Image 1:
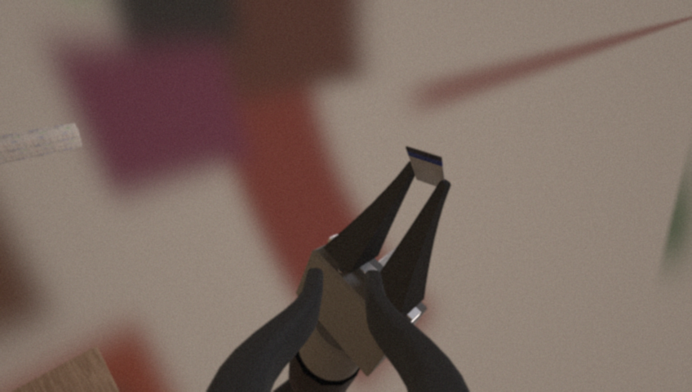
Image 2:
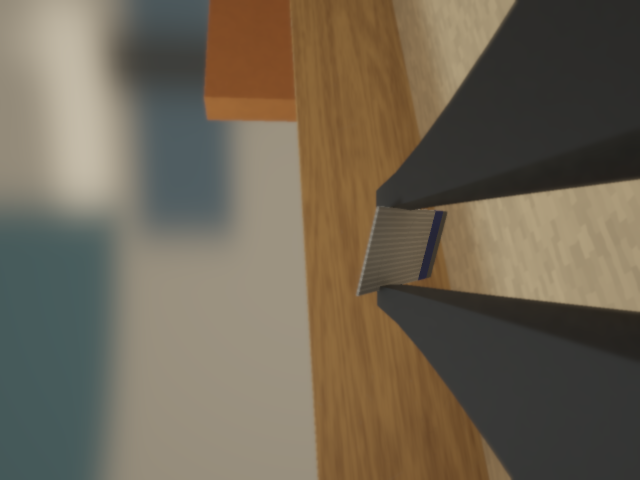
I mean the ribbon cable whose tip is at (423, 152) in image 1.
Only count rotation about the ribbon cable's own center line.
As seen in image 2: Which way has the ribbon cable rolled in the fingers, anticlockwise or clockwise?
clockwise
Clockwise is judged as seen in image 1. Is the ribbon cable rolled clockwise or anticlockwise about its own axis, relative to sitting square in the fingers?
anticlockwise
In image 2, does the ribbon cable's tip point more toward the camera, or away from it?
away
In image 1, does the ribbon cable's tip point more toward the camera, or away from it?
toward
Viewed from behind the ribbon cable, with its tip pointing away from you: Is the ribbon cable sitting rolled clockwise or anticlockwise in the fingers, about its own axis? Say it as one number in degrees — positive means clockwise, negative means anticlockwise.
16
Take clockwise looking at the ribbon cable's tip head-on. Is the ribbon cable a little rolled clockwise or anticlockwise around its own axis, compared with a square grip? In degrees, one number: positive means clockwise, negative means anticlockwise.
-16
